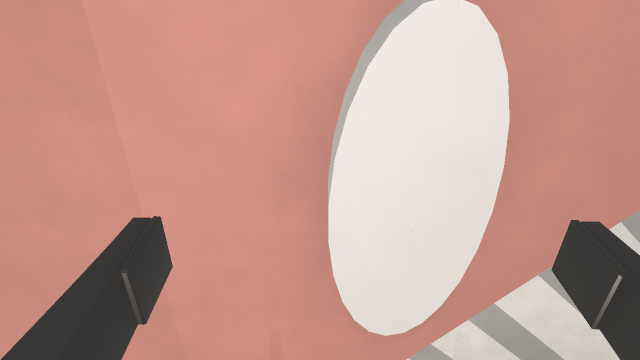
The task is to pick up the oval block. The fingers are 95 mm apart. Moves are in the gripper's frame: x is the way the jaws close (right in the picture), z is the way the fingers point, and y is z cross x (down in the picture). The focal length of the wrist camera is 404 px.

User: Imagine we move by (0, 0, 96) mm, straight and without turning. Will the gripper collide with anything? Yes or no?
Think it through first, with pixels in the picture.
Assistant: Path of the gripper's tip: (363, 243) to (345, 105)
Height above the table: 105 mm to 9 mm
After 81 mm, a finger hits the oval block at (462, 135).
Answer: Yes

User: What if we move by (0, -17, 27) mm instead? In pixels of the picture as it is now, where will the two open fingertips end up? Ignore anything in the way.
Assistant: (188, 131) and (530, 133)

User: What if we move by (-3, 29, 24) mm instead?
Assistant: (198, 262) and (485, 265)

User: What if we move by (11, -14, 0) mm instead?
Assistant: (202, 192) and (627, 195)

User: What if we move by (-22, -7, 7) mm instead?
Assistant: (82, 199) and (464, 202)

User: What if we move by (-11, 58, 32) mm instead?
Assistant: (195, 307) and (443, 309)

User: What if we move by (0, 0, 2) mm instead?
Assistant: (170, 236) and (555, 239)

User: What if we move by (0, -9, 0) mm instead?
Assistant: (160, 210) and (570, 214)

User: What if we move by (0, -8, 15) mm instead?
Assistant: (181, 182) and (539, 185)
